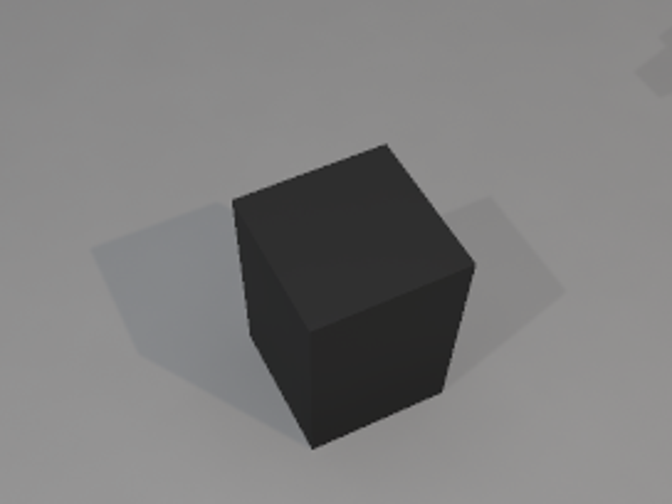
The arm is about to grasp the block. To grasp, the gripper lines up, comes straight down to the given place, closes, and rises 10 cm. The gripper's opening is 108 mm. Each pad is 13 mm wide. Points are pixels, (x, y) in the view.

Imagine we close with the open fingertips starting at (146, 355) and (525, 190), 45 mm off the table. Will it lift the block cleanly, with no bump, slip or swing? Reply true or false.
true
